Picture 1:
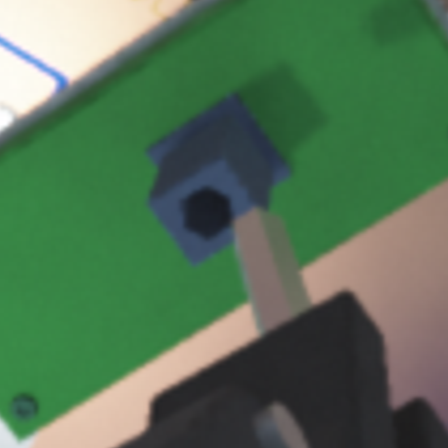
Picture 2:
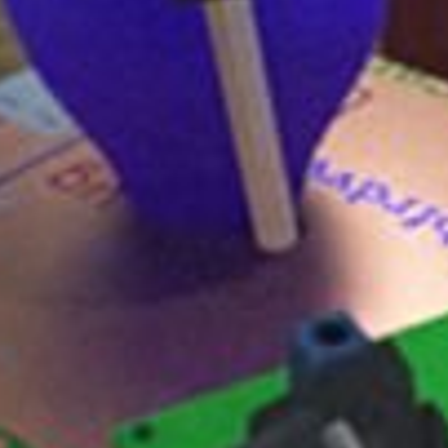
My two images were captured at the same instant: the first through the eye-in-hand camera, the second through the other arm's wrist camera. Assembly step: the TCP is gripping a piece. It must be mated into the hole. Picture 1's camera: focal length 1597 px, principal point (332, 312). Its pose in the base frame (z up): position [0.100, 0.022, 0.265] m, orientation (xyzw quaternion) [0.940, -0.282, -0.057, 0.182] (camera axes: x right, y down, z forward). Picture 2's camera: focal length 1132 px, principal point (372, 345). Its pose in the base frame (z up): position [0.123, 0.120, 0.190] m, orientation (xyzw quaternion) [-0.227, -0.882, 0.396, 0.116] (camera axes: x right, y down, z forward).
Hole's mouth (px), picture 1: (206, 212)
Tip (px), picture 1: (257, 232)
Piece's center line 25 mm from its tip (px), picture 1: (284, 316)
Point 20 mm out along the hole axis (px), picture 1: (195, 260)
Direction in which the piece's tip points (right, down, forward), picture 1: [-0.16, -0.43, 0.89]
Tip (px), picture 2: (278, 240)
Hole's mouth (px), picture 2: (330, 333)
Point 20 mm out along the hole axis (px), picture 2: (330, 250)
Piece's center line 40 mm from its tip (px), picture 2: (231, 22)
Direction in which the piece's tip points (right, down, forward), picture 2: [0.13, 0.79, 0.59]
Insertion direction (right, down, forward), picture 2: [-0.03, 0.75, 0.66]
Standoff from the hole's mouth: 26 mm
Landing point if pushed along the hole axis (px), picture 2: (282, 350)
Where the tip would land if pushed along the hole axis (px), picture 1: (266, 173)
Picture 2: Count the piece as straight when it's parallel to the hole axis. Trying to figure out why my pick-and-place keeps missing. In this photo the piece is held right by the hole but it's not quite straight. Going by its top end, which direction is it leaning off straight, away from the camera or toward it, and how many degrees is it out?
Away from the camera, 5°
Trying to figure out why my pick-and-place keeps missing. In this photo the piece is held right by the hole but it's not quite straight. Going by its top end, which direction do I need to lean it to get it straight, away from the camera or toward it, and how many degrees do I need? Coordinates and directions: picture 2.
Toward the camera, 5°
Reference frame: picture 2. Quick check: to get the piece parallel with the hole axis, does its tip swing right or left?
Left
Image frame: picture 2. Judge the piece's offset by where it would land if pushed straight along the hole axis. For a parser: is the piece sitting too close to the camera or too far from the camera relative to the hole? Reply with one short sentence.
It is too close to the camera.
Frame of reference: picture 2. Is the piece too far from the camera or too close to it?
Too close to the camera, by 5 mm.
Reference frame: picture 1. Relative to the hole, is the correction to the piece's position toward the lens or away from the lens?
Away from the lens
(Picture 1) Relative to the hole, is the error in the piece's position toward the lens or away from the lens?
Toward the lens
